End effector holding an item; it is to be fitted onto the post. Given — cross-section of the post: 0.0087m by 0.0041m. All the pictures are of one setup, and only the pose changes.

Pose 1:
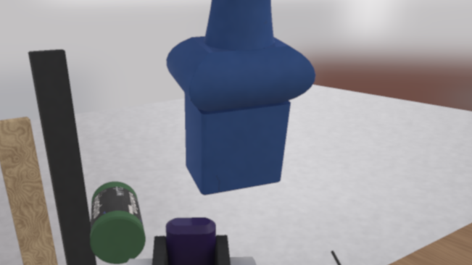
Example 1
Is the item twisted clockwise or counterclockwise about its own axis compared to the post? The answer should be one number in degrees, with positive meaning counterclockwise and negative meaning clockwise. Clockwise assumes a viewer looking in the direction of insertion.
16
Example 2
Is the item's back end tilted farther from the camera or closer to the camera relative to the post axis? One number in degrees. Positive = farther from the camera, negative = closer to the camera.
2
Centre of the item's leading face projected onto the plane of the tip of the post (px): [231, 175]

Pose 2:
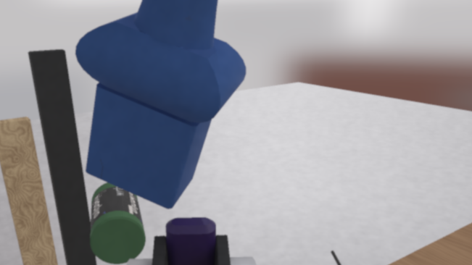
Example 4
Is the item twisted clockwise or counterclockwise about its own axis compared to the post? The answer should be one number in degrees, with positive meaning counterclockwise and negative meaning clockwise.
-21
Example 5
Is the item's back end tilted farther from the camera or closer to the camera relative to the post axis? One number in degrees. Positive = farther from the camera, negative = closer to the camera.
-2
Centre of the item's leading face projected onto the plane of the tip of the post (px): [143, 198]

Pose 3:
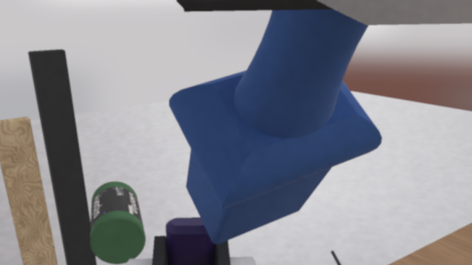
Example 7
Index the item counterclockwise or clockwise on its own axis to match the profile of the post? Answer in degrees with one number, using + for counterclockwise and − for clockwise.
-24
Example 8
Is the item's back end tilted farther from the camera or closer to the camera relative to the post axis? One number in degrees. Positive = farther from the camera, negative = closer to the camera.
-27
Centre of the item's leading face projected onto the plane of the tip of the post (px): [241, 221]
